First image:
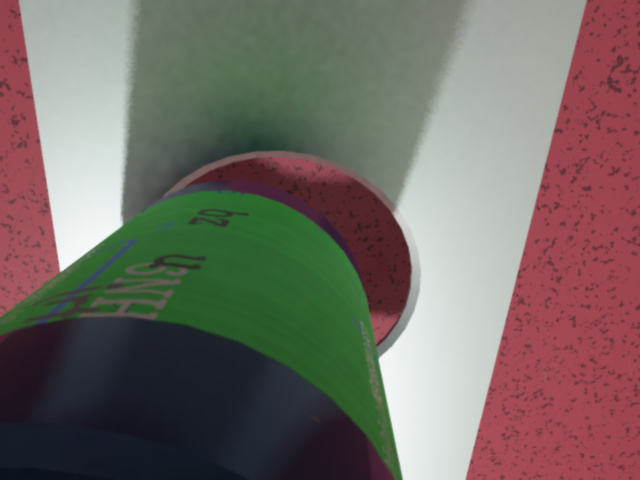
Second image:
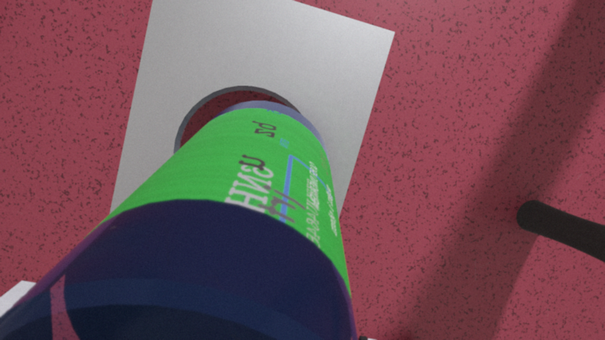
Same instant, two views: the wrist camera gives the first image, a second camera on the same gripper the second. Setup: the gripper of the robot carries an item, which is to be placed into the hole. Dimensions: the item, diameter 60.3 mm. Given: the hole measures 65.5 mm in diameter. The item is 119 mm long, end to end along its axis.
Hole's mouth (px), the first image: (278, 283)
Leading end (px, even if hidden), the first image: (234, 308)
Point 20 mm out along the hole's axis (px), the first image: (273, 334)
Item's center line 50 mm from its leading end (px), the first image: (193, 417)
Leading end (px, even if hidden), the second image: (262, 165)
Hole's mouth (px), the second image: (245, 158)
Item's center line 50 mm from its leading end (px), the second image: (242, 228)
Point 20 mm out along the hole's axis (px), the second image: (239, 163)
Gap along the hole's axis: 10.8 mm
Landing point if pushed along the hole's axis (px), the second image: (264, 162)
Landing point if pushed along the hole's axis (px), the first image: (239, 282)
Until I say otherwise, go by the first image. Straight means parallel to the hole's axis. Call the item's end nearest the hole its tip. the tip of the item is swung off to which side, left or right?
right
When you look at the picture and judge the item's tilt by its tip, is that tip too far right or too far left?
The tip is too far right.
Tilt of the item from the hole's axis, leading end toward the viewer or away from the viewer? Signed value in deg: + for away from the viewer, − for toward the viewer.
16
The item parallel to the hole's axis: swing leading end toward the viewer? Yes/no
Yes
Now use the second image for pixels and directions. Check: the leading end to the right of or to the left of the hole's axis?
Right
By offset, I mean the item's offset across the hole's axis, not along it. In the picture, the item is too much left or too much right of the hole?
Too much right
